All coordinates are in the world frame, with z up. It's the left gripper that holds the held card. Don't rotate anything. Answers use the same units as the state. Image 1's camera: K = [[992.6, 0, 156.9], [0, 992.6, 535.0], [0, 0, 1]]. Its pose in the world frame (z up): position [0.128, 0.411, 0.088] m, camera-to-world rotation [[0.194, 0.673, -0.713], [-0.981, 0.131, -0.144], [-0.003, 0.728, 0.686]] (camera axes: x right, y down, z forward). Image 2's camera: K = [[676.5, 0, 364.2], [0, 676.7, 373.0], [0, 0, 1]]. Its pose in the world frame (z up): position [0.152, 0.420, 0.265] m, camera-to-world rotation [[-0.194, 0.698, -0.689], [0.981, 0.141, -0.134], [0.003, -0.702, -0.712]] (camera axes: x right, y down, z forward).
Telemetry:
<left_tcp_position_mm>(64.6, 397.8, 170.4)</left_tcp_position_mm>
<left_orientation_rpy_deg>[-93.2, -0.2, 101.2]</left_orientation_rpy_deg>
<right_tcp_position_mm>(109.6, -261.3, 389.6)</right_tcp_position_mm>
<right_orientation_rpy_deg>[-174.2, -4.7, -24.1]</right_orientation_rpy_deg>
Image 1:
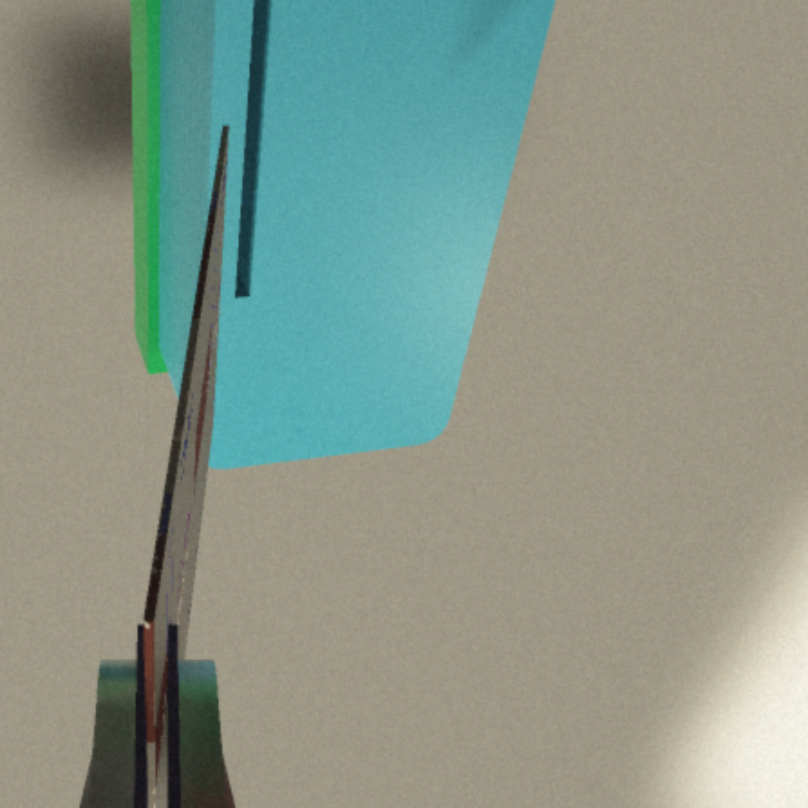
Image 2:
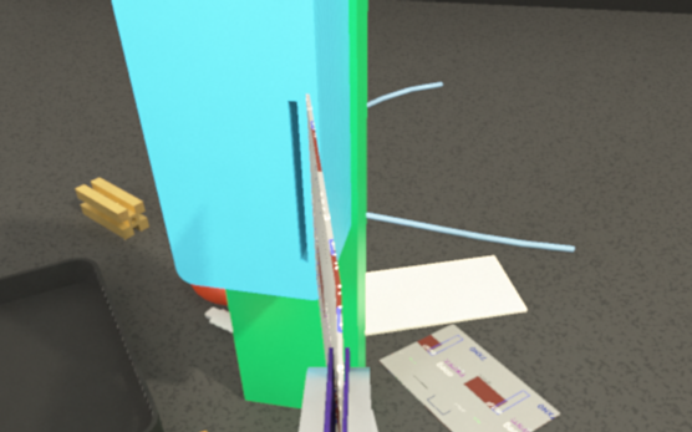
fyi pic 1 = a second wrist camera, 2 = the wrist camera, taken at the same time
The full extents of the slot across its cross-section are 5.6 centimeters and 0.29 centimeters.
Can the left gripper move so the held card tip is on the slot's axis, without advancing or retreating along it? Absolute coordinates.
(64.6, 386.7, 157.5)

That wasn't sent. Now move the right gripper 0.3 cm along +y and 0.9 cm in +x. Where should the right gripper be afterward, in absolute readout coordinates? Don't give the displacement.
(118.6, -258.3, 389.6)
